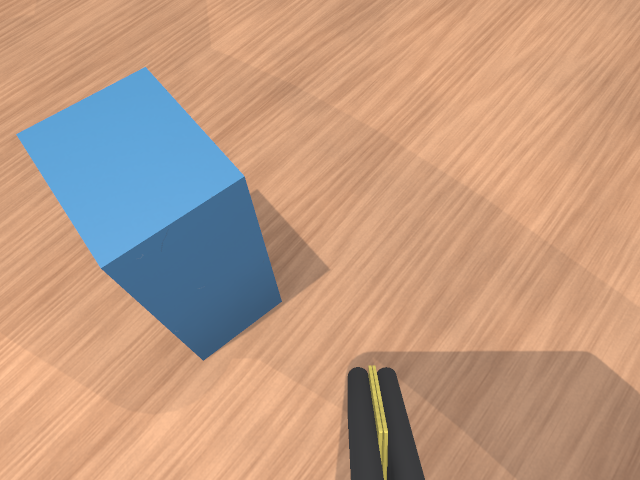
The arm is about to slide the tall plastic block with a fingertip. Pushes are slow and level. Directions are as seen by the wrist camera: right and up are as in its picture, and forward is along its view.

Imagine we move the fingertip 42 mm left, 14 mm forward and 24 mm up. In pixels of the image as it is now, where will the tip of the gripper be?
(227, 298)

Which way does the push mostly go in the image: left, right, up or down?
left

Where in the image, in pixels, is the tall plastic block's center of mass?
(178, 236)

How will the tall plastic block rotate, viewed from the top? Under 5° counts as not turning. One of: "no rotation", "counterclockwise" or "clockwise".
no rotation
